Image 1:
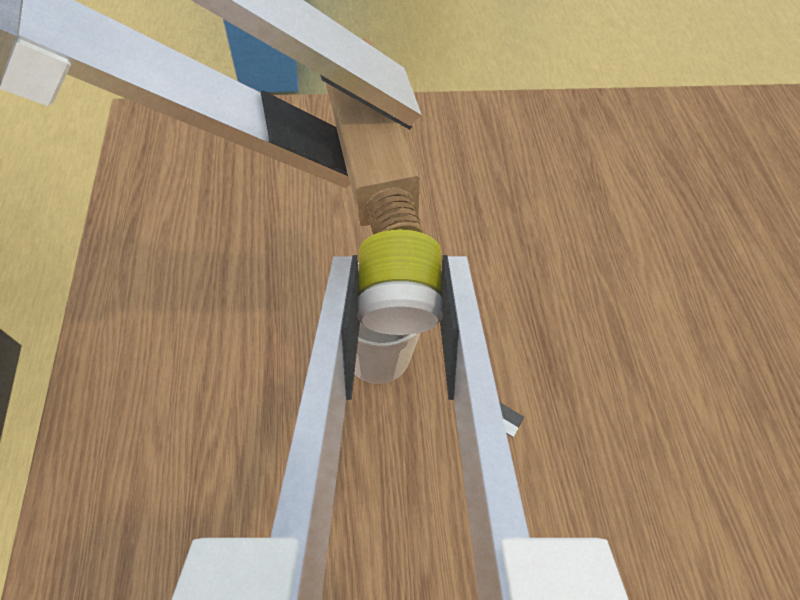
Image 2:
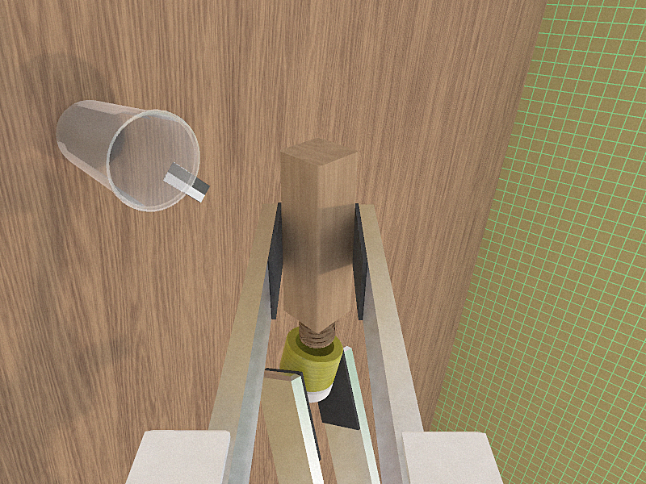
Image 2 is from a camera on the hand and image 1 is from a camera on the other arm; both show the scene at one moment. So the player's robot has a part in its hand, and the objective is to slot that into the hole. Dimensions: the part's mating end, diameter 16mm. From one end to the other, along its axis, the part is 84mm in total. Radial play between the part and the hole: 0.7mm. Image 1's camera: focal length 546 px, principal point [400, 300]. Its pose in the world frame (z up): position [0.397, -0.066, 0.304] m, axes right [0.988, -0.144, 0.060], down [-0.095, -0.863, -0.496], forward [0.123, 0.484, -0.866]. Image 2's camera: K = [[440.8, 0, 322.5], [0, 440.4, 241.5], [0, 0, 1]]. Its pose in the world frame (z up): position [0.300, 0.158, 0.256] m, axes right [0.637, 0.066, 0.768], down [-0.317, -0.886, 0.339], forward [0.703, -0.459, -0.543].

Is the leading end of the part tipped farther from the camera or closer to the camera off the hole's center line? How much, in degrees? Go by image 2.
Farther, 9.4 degrees

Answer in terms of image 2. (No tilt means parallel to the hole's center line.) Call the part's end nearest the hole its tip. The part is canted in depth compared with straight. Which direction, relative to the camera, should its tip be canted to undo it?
Toward the camera

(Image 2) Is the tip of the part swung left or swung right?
It's swung right.

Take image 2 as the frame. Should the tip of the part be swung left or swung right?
It should be swung left.
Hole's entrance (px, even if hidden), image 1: [400, 250]
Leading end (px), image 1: [399, 239]
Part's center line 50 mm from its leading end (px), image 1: [366, 126]
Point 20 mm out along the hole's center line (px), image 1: [400, 196]
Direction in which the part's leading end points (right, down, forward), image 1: [0.24, 0.86, -0.46]
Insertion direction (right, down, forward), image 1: [0.00, 0.91, -0.41]
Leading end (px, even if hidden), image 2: [317, 335]
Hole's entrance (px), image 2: [315, 342]
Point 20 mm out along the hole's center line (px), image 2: [325, 305]
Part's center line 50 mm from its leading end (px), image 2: [317, 238]
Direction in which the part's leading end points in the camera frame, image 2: [-0.01, 0.84, 0.53]
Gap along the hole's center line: 4 mm
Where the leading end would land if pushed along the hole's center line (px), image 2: [315, 342]
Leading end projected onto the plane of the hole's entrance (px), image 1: [399, 250]
